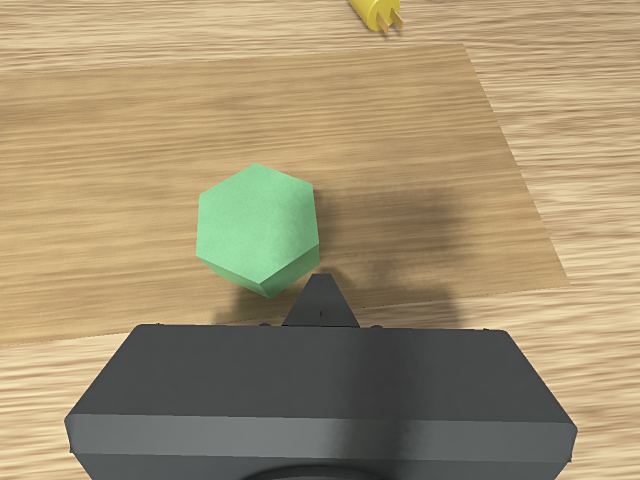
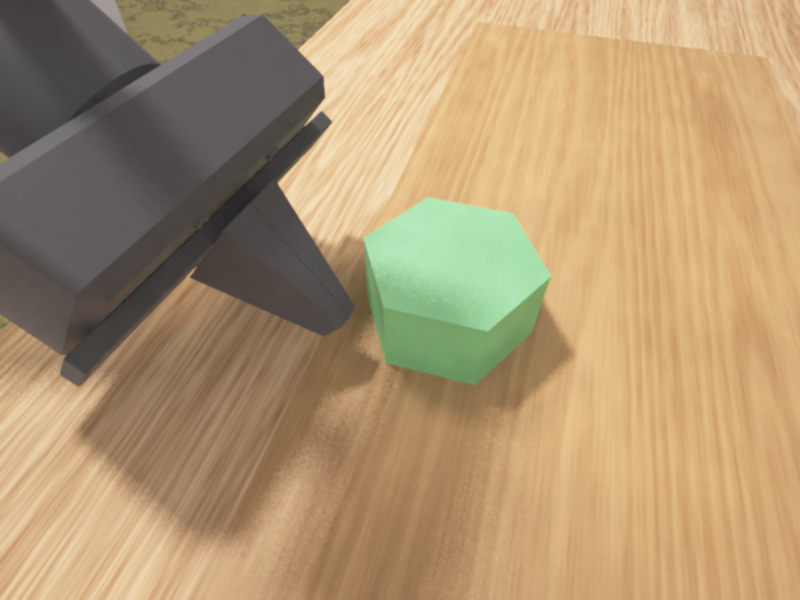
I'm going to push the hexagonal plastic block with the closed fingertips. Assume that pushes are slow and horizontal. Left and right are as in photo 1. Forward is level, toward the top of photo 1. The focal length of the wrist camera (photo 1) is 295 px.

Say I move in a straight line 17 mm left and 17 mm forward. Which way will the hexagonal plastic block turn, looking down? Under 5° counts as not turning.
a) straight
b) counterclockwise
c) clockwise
a

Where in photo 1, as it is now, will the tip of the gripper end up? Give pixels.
(289, 252)

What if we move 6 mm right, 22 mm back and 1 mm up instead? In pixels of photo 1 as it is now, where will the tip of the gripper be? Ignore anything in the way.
(334, 329)
